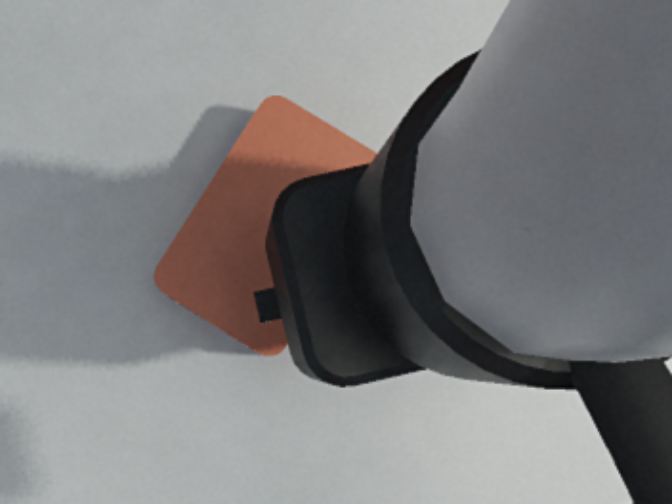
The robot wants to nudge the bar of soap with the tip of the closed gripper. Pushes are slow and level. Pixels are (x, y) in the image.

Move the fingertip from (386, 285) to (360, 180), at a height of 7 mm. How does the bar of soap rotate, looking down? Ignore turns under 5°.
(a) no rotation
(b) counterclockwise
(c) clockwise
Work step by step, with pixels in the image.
In the image, it goes mostly up.
The center of mass is at (271, 228).
The push's line passes right of the center of mass.
Pushing up, right of the center of mass, turns it counterclockwise.
Answer: b
